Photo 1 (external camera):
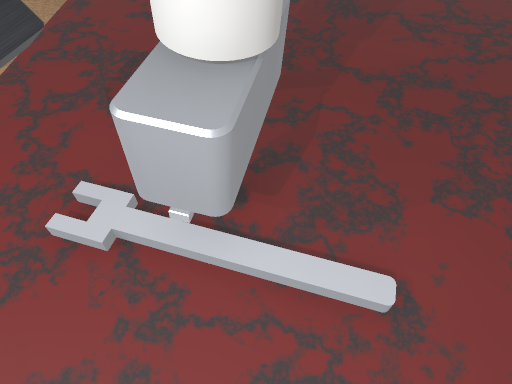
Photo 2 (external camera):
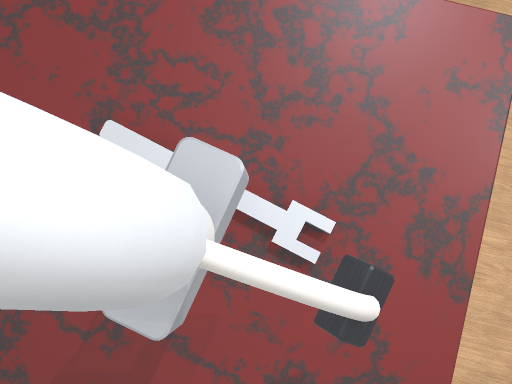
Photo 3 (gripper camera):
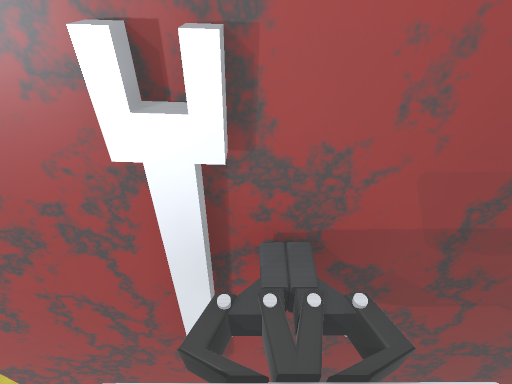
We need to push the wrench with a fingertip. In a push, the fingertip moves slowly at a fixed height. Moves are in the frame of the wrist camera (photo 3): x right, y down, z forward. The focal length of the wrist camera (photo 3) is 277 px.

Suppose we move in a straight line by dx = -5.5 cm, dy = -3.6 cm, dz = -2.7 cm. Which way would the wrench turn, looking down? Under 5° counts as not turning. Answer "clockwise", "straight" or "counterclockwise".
counterclockwise

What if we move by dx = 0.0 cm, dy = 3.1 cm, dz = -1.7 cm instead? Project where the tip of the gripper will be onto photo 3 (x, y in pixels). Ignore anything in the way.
(289, 353)
